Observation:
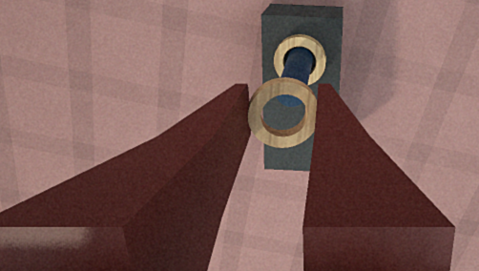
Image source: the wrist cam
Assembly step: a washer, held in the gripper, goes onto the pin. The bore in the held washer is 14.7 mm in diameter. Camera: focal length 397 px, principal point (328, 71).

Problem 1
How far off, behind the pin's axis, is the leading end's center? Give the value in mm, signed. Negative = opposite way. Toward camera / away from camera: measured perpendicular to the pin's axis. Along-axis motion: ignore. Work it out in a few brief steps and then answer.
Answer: Leading end at (283, 109), pin at (290, 93)
Gap along the axis ≈ 12.9 mm
Pushed straight on, it lands at (288, 93)
Its miss has a component of 1.5 px away from the viewer
Scale that way ≈ 2.55 px/mm
Offset = 1.5 / 2.55 = 0.6 mm
So: 0.6
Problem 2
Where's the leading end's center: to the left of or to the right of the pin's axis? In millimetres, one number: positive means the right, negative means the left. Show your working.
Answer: Leading end at (283, 109), pin at (290, 93)
Gap along the axis ≈ 12.9 mm
Pushed straight on, it lands at (288, 93)
Its miss has a component of 2.3 px to the left
Scale that way ≈ 2.8 px/mm
Offset = 2.3 / 2.8 = 0.8 mm
So: -0.8
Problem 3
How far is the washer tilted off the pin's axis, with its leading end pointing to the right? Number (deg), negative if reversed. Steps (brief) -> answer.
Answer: Leading end at (283, 109)
10 mm back along its center line: (285, 123)
If it were straight, that would be at (278, 124)
The difference has a component of 6.5 px to the right
At about 3.3 px/mm, that's 6.5 / 3.3 = 2.0 mm
Its tail end leans asin(2.0 / 10) = 12° that way, so its leading end points to the left
So: -12
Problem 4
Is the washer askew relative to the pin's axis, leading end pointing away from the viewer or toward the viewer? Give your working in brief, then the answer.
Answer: Leading end at (283, 109)
10 mm back along its center line: (285, 123)
If it were straight, that would be at (278, 124)
The difference has a component of 2.4 px toward the viewer
At about 2.91 px/mm, that's 2.4 / 2.91 = 0.8 mm
Its tail end leans asin(0.8 / 10) = 5° that way, so its leading end points away from the viewer
So: away
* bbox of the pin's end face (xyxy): [275, 79, 305, 106]
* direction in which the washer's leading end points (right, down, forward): [-0.19, -0.32, 0.93]
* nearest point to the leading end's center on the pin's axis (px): (286, 108)
